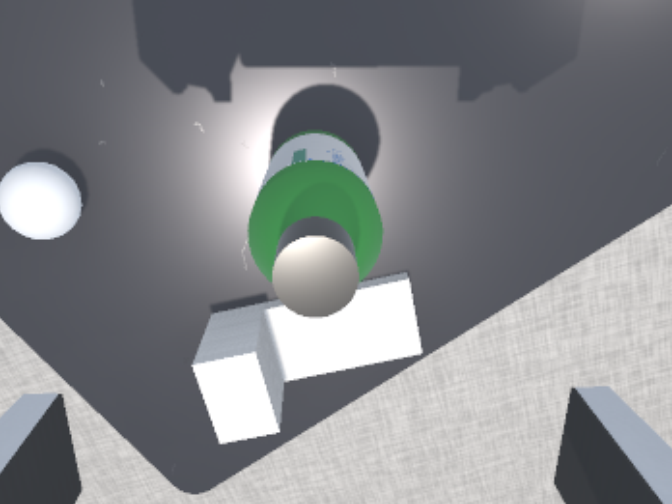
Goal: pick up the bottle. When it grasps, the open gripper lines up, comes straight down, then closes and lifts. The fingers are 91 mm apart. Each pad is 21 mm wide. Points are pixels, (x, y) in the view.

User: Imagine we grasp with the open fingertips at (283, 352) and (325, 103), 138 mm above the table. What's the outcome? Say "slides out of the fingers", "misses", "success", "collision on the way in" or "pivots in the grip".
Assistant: success
